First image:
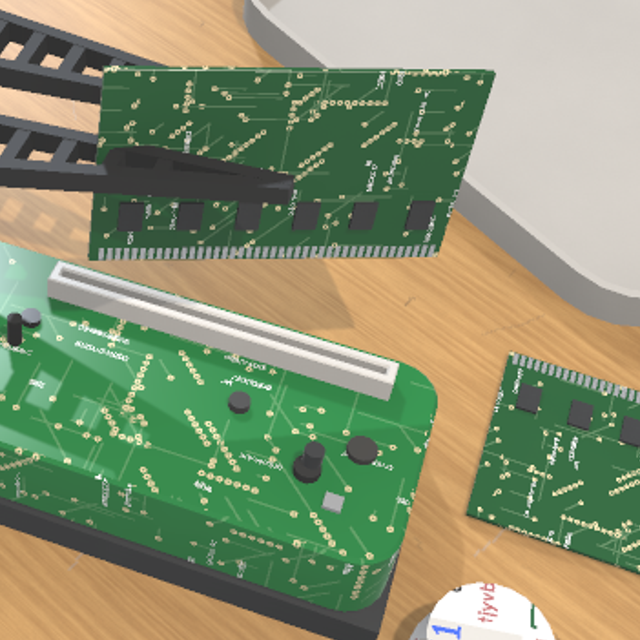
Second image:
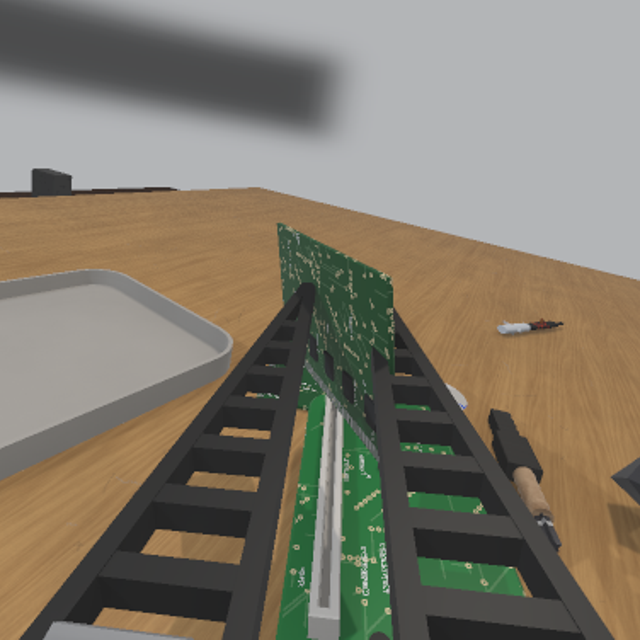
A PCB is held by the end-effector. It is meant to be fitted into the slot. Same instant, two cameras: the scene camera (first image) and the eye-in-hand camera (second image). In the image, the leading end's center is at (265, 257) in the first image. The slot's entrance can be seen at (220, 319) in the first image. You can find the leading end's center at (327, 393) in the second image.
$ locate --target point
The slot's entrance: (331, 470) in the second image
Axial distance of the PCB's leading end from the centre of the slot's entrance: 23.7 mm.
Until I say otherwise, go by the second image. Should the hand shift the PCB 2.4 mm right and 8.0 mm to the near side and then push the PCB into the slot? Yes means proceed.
No. Swing the PCB's back end 5.1° right, pivoting on its leading end. Turn it 25.8° clockwise, as seen from its back end. Then make that move, and guide it straight in.
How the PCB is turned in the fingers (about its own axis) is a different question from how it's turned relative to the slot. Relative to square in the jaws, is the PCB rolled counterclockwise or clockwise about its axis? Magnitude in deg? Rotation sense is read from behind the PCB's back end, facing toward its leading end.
counterclockwise, 25.8°
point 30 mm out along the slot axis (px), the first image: (234, 236)
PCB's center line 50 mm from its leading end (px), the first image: (300, 83)
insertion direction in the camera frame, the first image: [-0.06, 0.67, 0.74]
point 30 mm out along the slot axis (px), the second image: (334, 390)
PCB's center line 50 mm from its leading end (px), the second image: (318, 253)
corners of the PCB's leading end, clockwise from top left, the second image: (287, 345), (291, 344), (393, 474), (387, 475)
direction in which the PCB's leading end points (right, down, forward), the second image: [0.06, 0.98, 0.20]
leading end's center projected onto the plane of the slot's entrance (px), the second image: (324, 453)
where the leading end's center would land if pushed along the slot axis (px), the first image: (252, 321)
